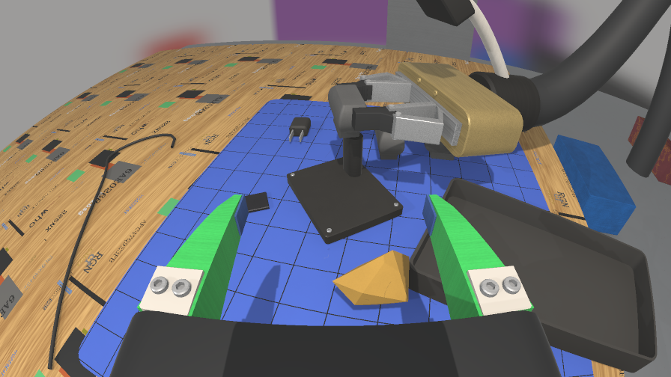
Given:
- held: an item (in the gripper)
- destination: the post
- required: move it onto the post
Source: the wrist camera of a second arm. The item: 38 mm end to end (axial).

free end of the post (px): (352, 133)
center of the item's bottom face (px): (345, 128)
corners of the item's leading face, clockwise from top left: (332, 120), (352, 119), (359, 137), (339, 138)
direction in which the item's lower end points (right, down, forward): [-0.06, 0.67, 0.74]
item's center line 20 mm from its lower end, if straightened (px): (345, 109)
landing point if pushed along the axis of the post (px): (345, 130)
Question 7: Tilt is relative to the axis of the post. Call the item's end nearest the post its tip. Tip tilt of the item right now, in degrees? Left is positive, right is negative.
+5°
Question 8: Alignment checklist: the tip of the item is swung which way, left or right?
left
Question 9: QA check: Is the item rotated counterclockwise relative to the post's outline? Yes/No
No
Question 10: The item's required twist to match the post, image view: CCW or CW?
CCW
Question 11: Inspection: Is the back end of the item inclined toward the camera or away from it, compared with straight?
The back end is inclined 8° toward the camera.
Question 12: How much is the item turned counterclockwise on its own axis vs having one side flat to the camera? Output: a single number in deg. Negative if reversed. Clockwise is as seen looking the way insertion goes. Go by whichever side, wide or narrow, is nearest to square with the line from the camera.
+17
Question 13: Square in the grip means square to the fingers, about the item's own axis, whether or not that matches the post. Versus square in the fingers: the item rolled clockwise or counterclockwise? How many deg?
0 degrees
